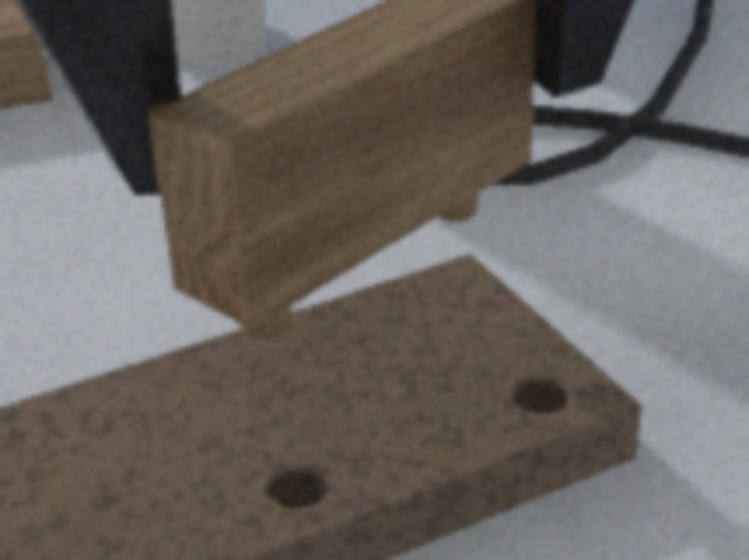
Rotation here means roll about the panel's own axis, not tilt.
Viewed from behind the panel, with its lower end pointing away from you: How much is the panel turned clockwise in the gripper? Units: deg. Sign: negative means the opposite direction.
-22
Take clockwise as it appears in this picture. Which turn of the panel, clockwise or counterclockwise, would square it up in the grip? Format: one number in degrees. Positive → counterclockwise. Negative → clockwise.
-22
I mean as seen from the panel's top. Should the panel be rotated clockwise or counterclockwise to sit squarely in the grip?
Clockwise
